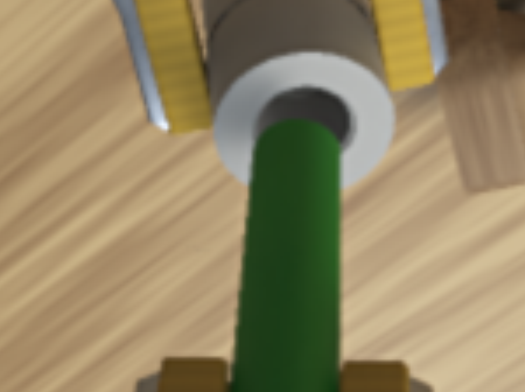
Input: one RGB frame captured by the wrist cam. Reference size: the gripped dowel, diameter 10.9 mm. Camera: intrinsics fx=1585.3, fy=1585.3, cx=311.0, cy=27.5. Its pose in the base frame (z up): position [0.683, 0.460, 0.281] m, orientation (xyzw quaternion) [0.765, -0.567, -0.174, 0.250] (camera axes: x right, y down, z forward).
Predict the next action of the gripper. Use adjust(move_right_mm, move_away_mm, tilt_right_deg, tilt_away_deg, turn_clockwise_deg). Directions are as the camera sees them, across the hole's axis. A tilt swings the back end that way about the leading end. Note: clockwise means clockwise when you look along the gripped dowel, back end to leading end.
adjust(1.4, 3.2, 7, 5, 0)
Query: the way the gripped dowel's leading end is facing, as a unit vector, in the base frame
[-0.09, -0.07, -0.99]
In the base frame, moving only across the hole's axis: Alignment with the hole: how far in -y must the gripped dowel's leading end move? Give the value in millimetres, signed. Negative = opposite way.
+2.6
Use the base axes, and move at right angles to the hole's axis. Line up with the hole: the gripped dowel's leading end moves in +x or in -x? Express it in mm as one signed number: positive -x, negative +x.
+2.3
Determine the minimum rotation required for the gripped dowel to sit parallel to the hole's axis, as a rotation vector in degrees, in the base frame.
[8, -1, -1]
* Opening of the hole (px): [304, 128]
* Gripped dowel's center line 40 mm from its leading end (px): [285, 378]
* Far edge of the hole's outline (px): [310, 164]
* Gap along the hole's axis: 8.5 mm
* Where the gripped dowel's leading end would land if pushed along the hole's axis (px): [290, 110]
